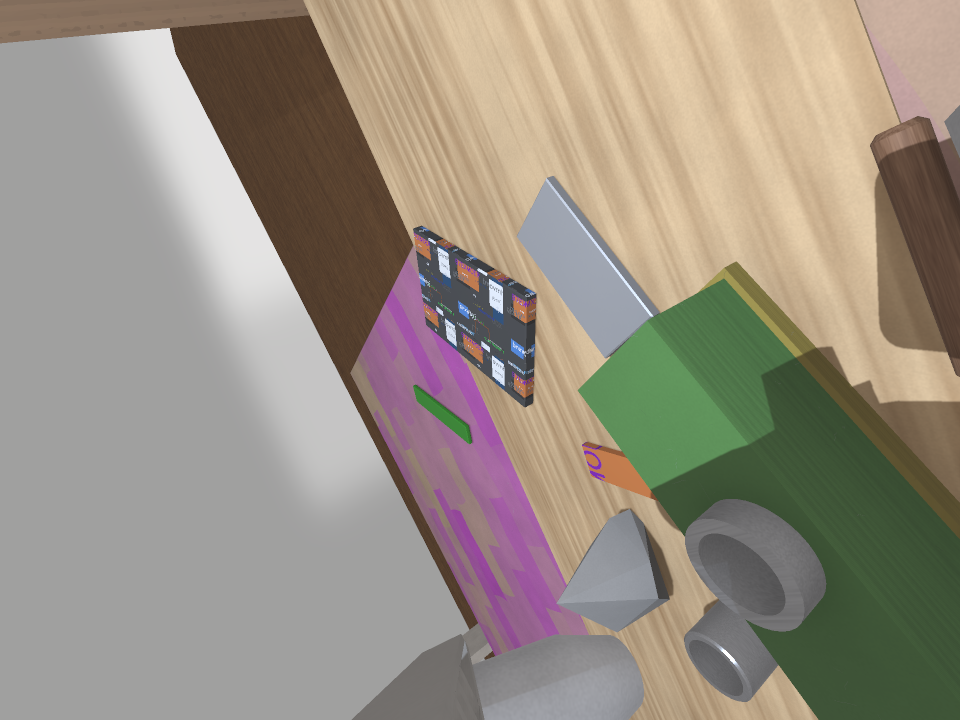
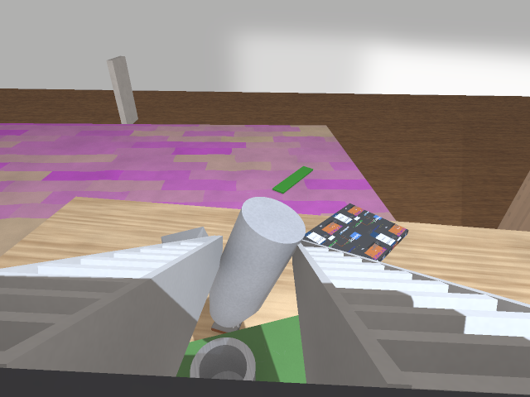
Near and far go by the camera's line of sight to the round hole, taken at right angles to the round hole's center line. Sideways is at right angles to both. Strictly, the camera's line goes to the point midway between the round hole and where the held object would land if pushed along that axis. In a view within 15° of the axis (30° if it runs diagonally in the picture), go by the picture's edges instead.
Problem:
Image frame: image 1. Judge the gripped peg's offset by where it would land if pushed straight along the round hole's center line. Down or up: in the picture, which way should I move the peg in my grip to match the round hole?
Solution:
down
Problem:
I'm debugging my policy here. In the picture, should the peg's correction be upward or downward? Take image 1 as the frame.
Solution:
Downward
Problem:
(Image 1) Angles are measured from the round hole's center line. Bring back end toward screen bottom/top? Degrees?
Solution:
Toward screen bottom, 15°
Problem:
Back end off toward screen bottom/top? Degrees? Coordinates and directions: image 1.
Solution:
Toward screen top, 15°
